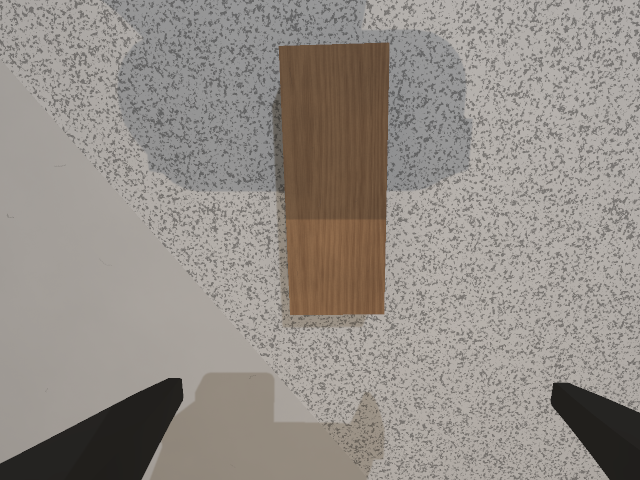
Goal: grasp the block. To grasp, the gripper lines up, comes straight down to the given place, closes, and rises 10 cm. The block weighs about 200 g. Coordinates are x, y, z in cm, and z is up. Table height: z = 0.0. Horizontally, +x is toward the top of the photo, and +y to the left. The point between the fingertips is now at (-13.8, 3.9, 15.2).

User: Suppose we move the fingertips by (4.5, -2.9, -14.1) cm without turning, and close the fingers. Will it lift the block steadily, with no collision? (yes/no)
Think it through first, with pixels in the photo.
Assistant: Open fingertips: (309, 188) and (473, 188)
Their height above the table: 1.1 cm
Way in: a finger hits the block at (304, 187).
Answer: no
